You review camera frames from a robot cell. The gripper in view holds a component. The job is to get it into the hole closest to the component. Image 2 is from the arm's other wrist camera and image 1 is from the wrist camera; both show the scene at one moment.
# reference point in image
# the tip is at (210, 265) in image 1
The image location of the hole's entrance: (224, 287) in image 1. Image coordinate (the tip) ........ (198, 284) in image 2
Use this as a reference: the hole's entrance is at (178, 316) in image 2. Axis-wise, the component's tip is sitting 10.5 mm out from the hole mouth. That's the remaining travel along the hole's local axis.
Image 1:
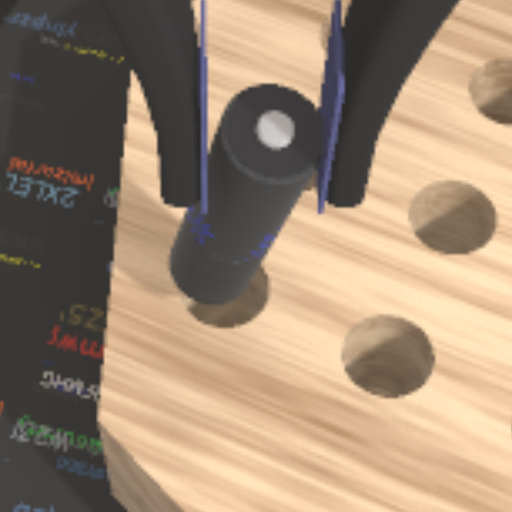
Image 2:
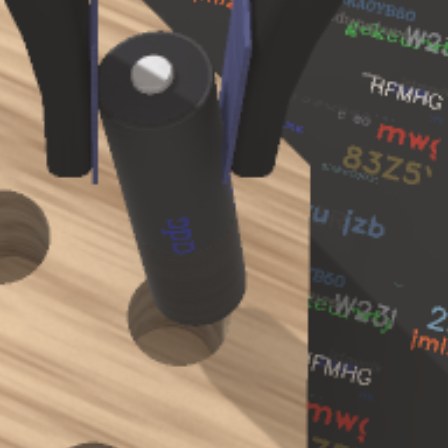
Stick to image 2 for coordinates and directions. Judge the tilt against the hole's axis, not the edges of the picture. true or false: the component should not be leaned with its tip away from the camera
false
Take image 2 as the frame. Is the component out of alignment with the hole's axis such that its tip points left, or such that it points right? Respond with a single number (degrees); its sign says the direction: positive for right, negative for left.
11
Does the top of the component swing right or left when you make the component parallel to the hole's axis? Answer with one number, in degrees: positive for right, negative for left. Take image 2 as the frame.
11
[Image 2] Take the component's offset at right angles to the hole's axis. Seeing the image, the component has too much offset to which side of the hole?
The right
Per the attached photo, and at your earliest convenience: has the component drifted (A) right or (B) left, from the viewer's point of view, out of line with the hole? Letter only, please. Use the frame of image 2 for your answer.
A
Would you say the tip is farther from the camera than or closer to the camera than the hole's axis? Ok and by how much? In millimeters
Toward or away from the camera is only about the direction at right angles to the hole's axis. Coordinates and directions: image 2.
2.0 mm farther
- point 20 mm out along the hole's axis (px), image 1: (225, 226)
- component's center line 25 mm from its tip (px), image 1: (238, 207)
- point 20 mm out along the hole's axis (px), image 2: (185, 272)
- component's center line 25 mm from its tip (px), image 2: (178, 193)
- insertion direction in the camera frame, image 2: [0.00, 0.27, 0.96]
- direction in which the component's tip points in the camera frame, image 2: [0.17, 0.42, 0.89]
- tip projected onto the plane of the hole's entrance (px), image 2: (194, 307)
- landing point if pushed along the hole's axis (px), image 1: (210, 295)
